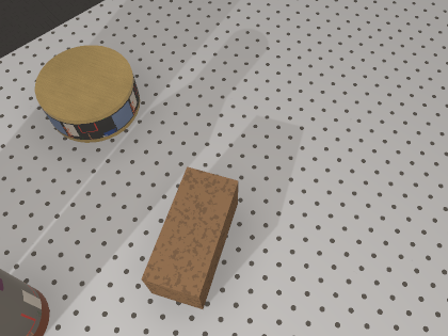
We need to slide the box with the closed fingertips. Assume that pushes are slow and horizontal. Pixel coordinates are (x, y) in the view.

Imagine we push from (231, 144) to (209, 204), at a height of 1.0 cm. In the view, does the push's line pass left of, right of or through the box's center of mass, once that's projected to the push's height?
Through it

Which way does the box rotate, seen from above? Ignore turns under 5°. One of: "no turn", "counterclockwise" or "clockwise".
no turn
